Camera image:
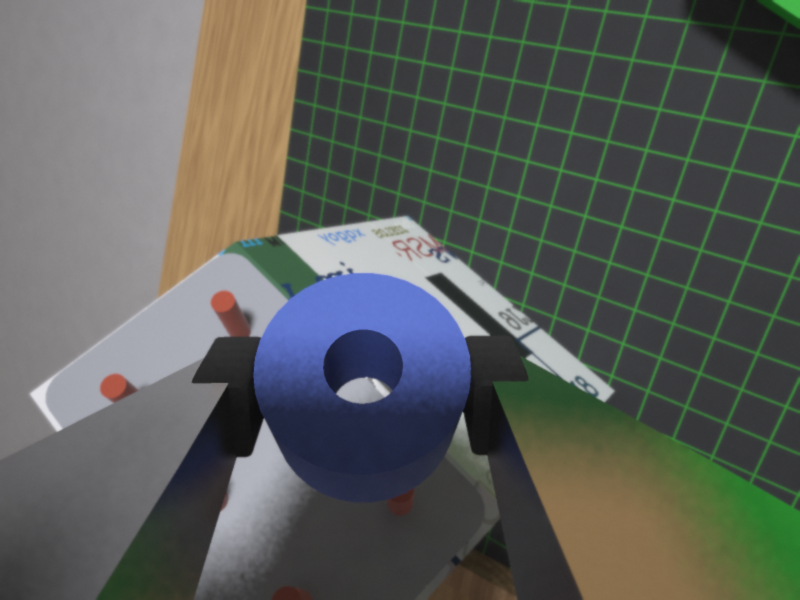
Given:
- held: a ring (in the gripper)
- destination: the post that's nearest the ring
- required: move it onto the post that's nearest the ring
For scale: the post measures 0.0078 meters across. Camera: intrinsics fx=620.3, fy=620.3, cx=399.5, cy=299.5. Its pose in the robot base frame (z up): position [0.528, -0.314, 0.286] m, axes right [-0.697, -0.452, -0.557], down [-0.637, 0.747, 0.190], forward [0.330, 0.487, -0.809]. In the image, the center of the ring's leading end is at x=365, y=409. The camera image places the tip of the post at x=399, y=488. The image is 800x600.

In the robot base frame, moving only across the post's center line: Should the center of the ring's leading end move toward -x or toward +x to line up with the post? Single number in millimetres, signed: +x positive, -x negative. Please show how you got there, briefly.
Move to the right ≈ 5.2 mm, along [-0.70, -0.46, -0.55]
Move toward the bottom of the picture ≈ -1.9 mm, along [-0.72, 0.44, 0.54]
x: 5.2 × -0.7 + -1.9 × -0.72 = -2.3 mm
Final answer: -2.3
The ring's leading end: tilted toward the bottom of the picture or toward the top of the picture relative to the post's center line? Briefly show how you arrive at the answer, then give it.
Leading end at x=365, y=409
10 mm back along its center line: x=364, y=386
If it were straight, that would be at x=361, y=388
The difference has a component of 2.0 px toward the top of the picture
At about 6.49 px/mm, that's 2.0 / 6.49 = 0.3 mm
Its back end leans asin(0.3 / 10) = 2° that way, so its leading end points toward the bottom of the picture
Final answer: down
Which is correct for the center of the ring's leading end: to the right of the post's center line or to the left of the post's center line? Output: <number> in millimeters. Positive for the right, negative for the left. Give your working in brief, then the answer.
Leading end at x=365, y=409, post at x=399, y=488
Gap along the axis ≈ 79.8 mm
Pushed straight on, it lands at x=381, y=495
Its miss has a component of 18.9 px to the left
Scale that way ≈ 3.62 px/mm
Offset = 18.9 / 3.62 = 5.2 mm
Final answer: -5.2
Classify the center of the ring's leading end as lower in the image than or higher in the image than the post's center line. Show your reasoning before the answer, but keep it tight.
Leading end at x=365, y=409, post at x=399, y=488
Gap along the axis ≈ 79.8 mm
Pushed straight on, it lands at x=381, y=495
Its miss has a component of 7.0 px toward the bottom of the picture
Scale that way ≈ 3.73 px/mm
Offset = 7.0 / 3.73 = 1.9 mm
Final answer: lower
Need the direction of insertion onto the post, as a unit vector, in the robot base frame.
[0.00, 0.77, -0.64]
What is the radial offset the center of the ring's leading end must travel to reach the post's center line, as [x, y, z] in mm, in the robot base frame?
[-2.3, -3.2, -3.9]
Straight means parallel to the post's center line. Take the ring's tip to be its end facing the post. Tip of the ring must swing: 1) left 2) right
2
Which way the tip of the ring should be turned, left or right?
It should be turned to the right.
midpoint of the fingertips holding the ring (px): x=365, y=369
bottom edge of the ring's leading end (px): x=362, y=503
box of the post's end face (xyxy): [386, 474, 413, 503]
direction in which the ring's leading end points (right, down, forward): [-0.03, 0.48, 0.88]
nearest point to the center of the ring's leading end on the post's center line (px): x=397, y=397
